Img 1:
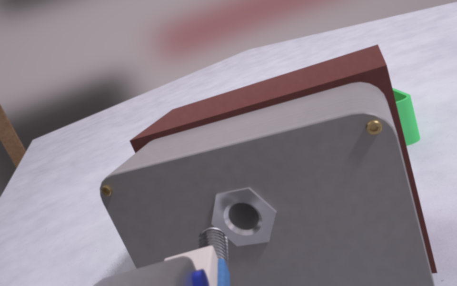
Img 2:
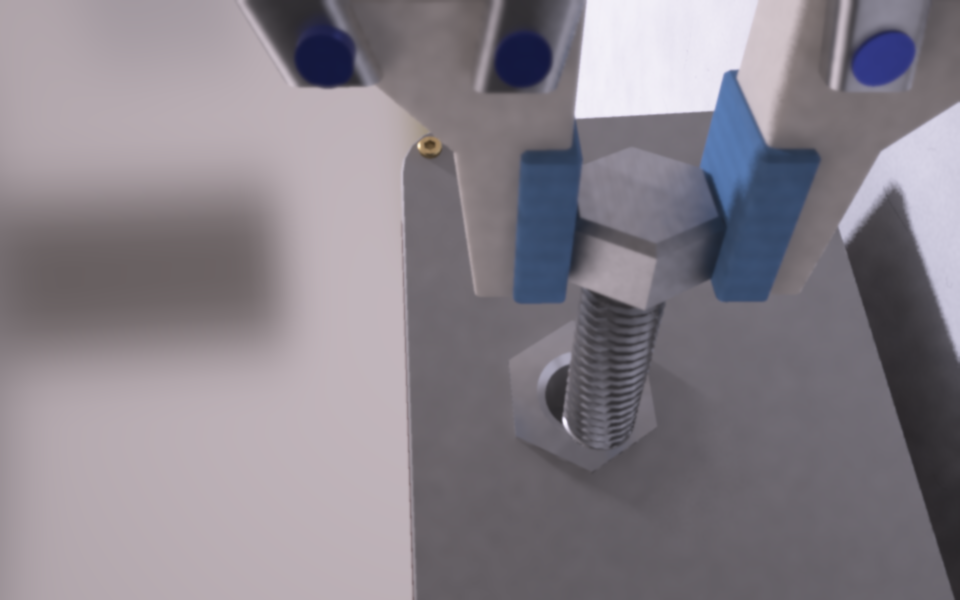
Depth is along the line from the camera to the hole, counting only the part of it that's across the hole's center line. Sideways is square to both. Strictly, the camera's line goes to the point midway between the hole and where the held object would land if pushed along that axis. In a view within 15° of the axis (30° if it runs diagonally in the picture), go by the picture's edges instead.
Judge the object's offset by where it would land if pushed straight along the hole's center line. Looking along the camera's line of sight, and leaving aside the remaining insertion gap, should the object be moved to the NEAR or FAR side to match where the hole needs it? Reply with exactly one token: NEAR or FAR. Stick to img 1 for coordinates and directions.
NEAR

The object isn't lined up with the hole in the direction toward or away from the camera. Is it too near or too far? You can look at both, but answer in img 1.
Too far

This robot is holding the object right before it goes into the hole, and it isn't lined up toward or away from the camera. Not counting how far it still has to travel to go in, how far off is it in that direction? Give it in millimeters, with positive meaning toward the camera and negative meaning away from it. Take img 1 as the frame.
-5.5 mm

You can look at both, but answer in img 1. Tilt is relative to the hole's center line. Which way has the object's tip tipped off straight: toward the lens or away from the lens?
Away from the lens, by 10.7°.

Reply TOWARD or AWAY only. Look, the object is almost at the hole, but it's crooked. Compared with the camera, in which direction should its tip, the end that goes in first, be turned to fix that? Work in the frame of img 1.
TOWARD

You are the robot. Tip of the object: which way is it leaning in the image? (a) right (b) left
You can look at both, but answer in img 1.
b

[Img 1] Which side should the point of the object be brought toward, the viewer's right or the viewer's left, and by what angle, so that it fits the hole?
The viewer's right, 14.0°

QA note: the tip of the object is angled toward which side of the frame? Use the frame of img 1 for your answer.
Left

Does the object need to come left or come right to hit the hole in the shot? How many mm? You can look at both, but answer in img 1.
Right, 5.9 mm

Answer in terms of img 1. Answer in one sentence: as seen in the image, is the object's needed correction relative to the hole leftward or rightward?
Its needed correction is rightward.

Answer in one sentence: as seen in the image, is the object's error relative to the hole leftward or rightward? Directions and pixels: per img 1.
Its error is leftward.
